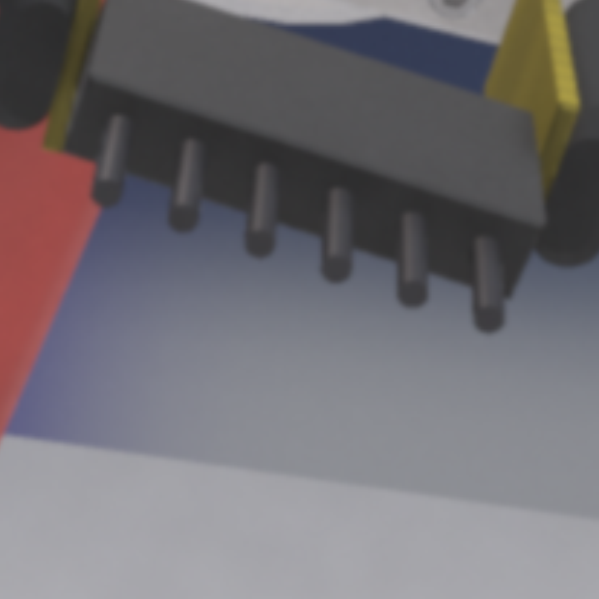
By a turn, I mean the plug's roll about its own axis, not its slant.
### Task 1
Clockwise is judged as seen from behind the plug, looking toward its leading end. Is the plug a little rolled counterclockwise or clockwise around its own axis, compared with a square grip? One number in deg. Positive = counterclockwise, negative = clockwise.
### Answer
+4
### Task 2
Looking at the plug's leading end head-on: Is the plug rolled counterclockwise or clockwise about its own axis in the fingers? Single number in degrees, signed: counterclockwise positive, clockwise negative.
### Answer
-4
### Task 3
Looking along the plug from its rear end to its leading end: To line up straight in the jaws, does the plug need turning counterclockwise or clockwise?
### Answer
Clockwise
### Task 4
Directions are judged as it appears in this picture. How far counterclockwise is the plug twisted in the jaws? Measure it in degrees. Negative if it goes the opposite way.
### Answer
-4
